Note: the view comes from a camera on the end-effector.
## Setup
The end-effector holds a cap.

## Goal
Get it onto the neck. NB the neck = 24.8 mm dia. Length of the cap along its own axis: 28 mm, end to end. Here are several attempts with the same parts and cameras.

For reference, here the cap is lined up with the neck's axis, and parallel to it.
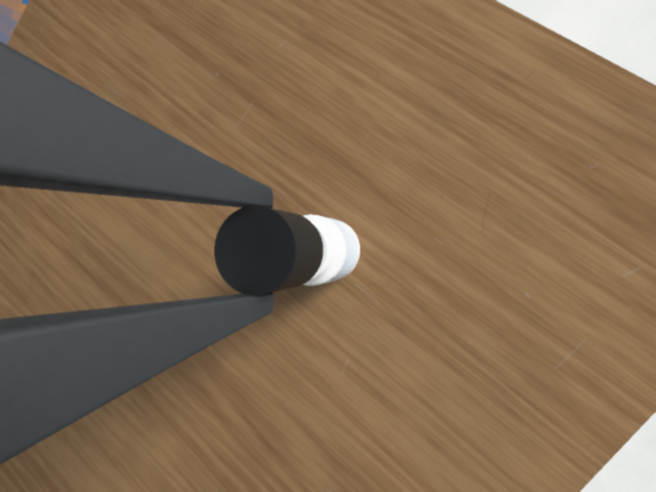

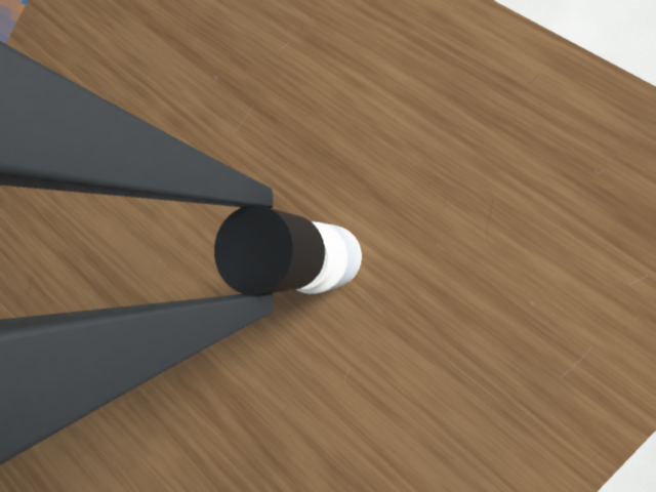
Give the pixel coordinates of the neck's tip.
(299, 258)

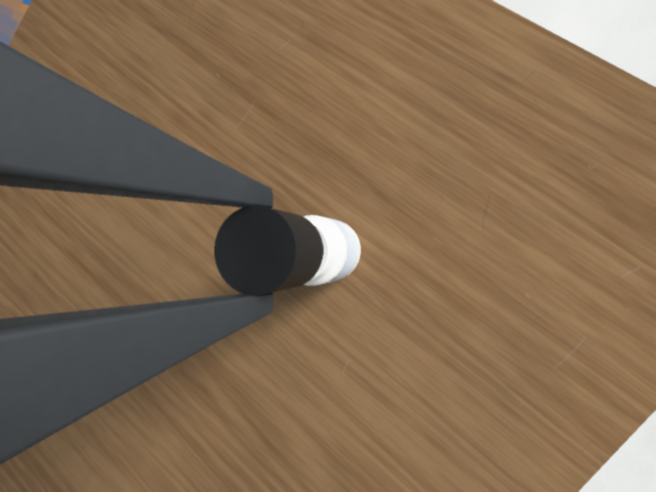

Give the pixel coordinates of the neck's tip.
(300, 250)

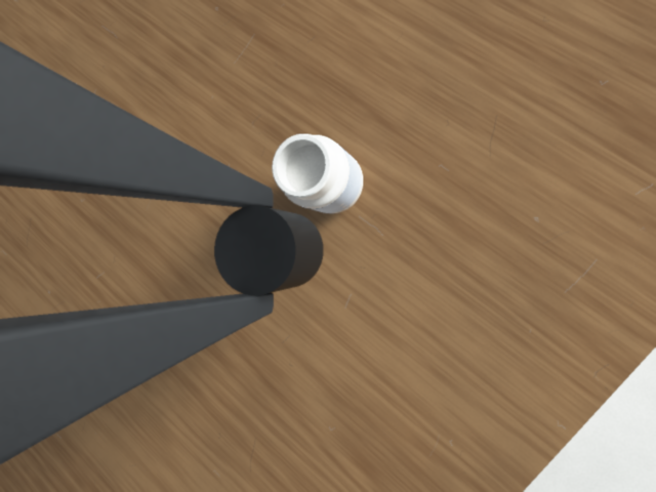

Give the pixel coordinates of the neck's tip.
(300, 165)

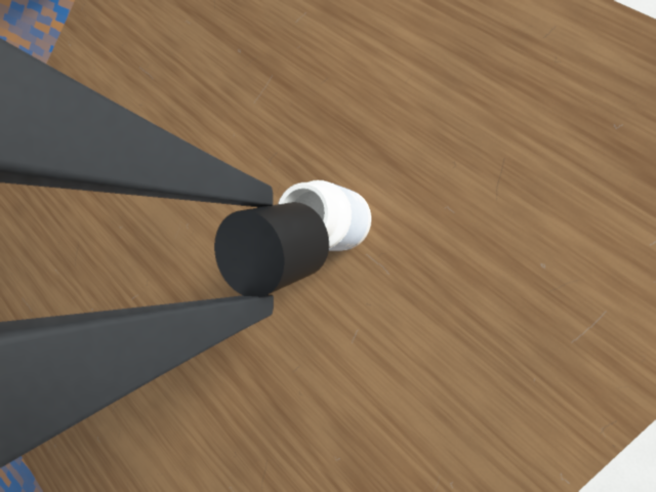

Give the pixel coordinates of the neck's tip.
(302, 213)

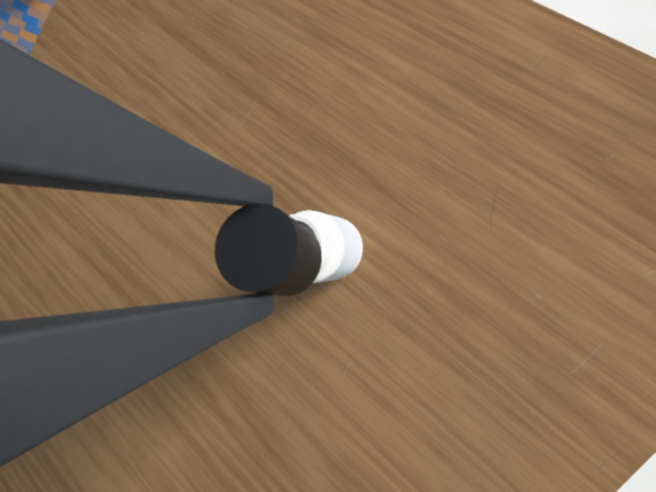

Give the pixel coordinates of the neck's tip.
(293, 246)

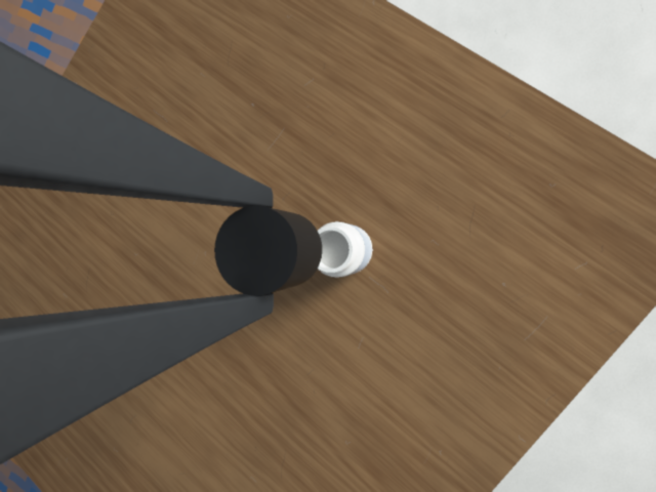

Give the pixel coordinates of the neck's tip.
(330, 249)

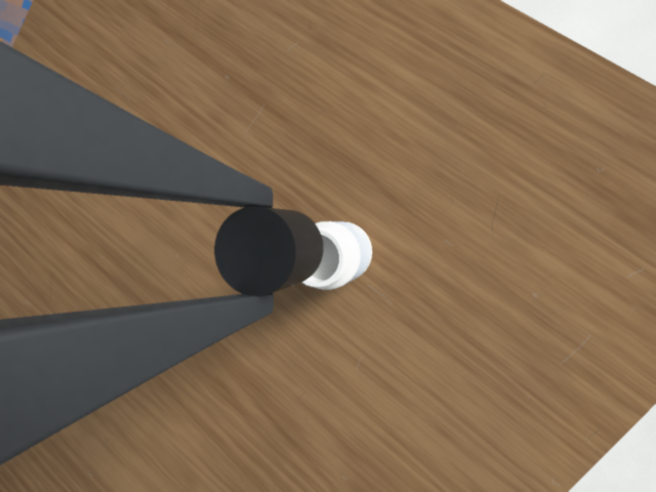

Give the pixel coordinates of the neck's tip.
(315, 258)
